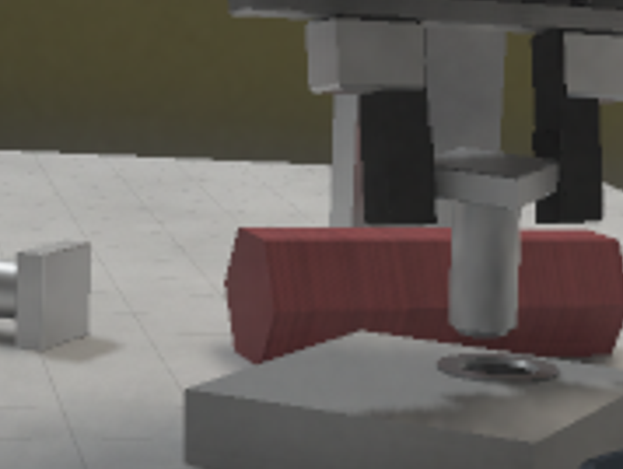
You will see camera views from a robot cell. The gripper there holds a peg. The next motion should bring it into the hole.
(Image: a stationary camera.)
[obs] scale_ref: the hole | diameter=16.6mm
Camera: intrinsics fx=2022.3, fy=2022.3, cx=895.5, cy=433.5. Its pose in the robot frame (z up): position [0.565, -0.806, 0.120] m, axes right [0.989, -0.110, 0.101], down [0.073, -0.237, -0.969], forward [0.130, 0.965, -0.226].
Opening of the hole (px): [498, 366]
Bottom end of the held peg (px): [482, 331]
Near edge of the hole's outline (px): [497, 373]
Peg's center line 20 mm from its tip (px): [485, 248]
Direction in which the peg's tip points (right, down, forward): [-0.09, 0.95, 0.30]
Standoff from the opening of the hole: 8.1 mm
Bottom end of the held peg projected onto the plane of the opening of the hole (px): [480, 364]

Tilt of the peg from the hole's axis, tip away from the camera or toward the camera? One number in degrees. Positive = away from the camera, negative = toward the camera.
4

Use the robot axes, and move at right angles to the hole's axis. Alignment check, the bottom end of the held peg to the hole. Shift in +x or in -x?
+x

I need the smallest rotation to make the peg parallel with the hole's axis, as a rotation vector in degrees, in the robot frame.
[-5, 1, 0]

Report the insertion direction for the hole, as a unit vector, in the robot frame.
[0.00, 0.00, -1.00]

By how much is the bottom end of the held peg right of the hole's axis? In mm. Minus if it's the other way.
-4.0
